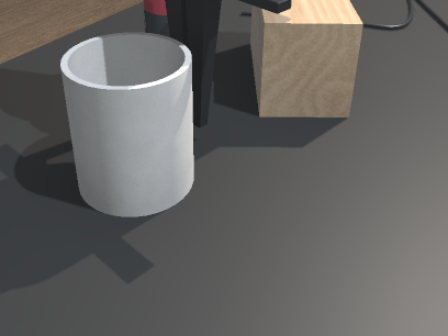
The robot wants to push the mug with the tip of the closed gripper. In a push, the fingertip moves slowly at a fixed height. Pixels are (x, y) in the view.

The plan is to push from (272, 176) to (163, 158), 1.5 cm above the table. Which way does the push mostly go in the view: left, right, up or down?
left

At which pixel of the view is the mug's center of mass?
(129, 124)

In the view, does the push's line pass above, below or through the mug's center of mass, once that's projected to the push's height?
Through it

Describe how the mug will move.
It slides along with almost no turn.
